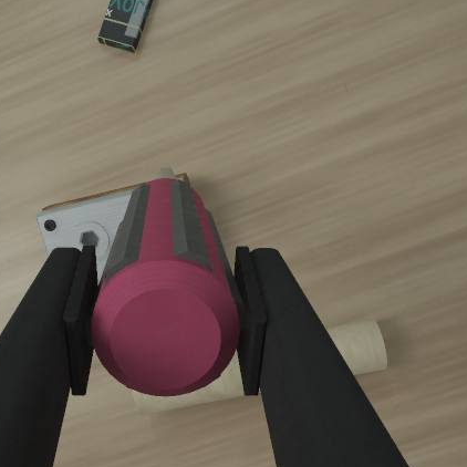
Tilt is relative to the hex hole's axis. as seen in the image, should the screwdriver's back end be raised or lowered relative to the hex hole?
it should be raised.

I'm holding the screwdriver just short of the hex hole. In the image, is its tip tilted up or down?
Up

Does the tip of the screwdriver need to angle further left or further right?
Further right

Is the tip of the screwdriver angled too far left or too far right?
Too far left

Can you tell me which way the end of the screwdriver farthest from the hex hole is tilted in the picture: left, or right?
Right

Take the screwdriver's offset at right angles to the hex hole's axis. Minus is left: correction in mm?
-33.7 mm

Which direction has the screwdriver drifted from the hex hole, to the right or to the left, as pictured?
It has drifted to the right.

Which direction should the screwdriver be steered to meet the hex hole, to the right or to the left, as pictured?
It should be steered to the left.

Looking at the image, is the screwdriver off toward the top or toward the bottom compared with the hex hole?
It's off toward the top of the image.

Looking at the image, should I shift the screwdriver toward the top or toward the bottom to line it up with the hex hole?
Shift it toward the bottom of the image.

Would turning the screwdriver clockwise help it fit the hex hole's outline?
No.
